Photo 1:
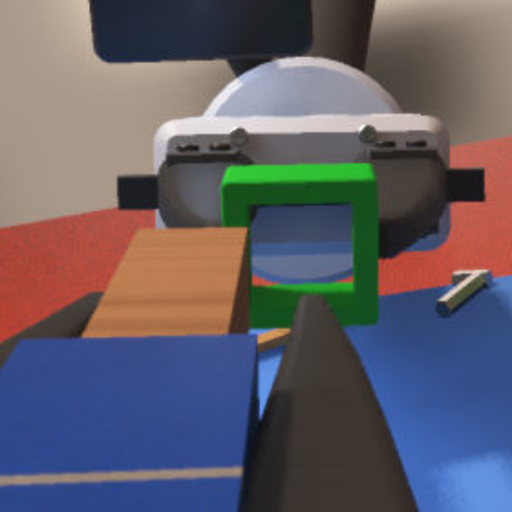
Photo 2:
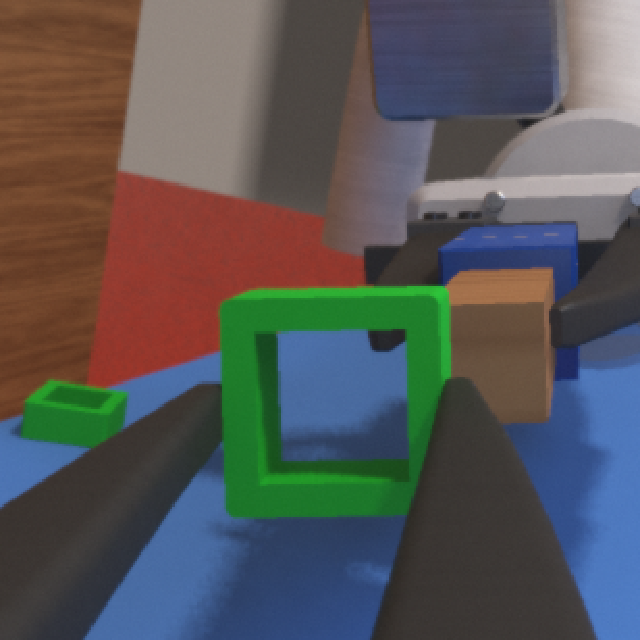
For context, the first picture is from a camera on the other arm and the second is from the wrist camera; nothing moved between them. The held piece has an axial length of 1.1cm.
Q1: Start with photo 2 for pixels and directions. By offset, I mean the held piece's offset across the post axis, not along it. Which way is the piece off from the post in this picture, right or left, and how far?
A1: Left, 15.0 mm

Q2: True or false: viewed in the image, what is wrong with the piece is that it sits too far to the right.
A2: False

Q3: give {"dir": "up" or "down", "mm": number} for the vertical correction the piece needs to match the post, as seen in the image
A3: {"dir": "up", "mm": 1.0}

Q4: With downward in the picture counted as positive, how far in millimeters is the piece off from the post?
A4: +1.0 mm

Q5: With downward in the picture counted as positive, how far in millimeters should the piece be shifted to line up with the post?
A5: -1.0 mm
